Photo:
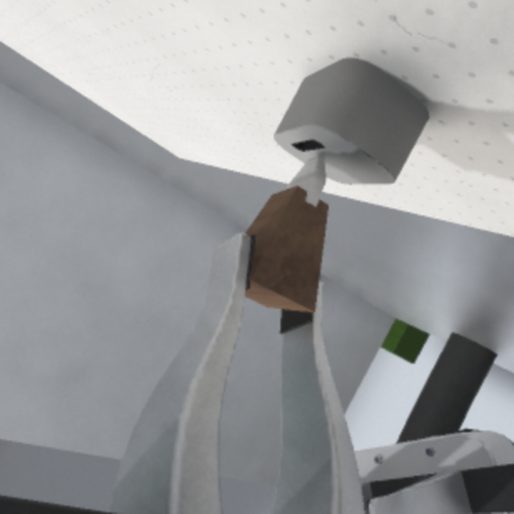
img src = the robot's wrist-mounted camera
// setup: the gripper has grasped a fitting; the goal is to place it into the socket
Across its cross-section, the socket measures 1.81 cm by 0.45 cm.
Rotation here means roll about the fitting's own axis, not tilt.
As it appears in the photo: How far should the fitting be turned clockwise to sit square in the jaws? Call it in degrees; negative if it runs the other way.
10
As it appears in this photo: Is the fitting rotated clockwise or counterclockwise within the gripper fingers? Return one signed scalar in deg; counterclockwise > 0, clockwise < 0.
10
